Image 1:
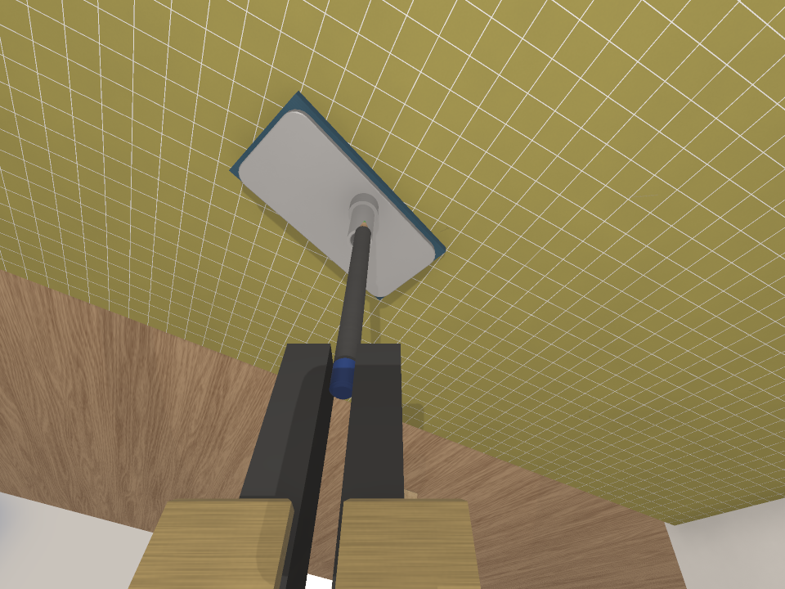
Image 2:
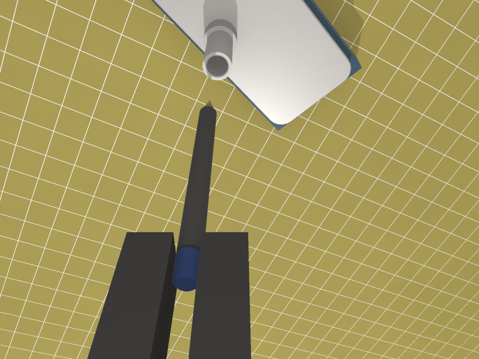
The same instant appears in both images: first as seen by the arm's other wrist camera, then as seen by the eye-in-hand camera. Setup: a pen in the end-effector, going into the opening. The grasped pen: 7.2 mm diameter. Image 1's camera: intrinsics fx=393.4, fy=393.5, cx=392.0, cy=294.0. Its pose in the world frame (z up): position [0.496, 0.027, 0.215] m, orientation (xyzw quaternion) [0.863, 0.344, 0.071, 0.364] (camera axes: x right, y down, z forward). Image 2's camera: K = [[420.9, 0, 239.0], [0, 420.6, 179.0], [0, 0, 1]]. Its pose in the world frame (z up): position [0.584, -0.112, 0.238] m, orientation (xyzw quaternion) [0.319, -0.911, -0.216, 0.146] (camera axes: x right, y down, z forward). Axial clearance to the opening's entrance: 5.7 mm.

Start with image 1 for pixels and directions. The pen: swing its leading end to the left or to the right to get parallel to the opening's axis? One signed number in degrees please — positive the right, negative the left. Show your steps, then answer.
Leading end at [364, 221]
50 mm back along its center line: [356, 280]
If it were straight, that would be at [357, 281]
The difference has a component of 0.1 px to the left
At about 2.72 px/mm, that's 0.1 / 2.72 = 0.0 mm
Its back end leans asin(0.0 / 50) = 0° that way
Answer: 0
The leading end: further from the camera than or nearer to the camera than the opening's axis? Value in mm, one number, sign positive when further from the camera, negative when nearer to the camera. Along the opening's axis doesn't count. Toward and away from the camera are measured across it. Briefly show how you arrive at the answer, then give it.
Image 1: leading end at [364, 221], opening at [359, 241]
Image 2: leading end at [209, 101], opening at [217, 66]
Let g be the gap along the axis, d the offset away from image 1's camera, and s the offset to the right in image 1
s ≈ 1.2 mm
In image 1 it looks -9.5 mm out along the axis: 0.48 g + 0.88 d - 0.01 s = -9.5
In image 2 it looks 15.1 mm out along the axis: 0.36 g - 0.93 d - 0.02 s = 15.1
Solving: g = 5.9 mm, d = -14.0 mm
Answer: -14.0
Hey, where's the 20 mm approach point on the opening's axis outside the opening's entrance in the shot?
[356, 261]
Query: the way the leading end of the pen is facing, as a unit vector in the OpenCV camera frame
[0.00, -0.59, 0.81]
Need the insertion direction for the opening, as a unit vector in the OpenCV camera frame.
[0.00, -0.59, 0.81]
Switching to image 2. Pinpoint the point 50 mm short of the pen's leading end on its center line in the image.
[201, 164]
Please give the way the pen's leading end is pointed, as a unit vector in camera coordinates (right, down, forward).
[0.00, -0.59, 0.81]
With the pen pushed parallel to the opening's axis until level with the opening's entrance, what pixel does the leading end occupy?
[210, 95]
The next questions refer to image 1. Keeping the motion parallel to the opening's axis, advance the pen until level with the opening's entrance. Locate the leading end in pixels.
[365, 216]
